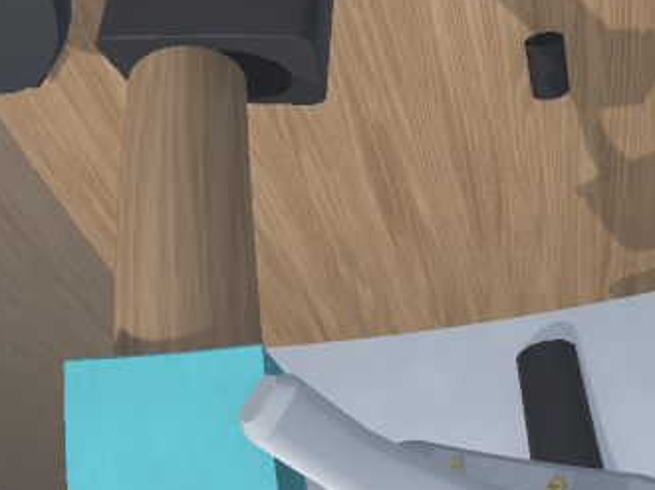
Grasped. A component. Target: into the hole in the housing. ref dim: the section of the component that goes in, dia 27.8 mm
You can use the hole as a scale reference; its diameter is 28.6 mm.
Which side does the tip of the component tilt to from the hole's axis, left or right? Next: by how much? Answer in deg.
left, 6°

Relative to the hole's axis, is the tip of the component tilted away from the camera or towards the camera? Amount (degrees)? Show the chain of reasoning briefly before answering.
If it were straight, the component would be seen about 69° from end-on
It's seen about 51° from end-on
Its rear end leans 69 - 51 = 18° towards the camera, so its tip points away from the camera
Final answer: away, 18°
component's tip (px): (187, 86)
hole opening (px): (234, 76)
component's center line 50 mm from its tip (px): (186, 293)
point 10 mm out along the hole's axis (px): (229, 116)
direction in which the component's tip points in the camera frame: [-0.15, -0.84, 0.52]
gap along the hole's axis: 4.5 mm
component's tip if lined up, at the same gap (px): (232, 94)
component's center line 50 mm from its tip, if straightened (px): (161, 305)
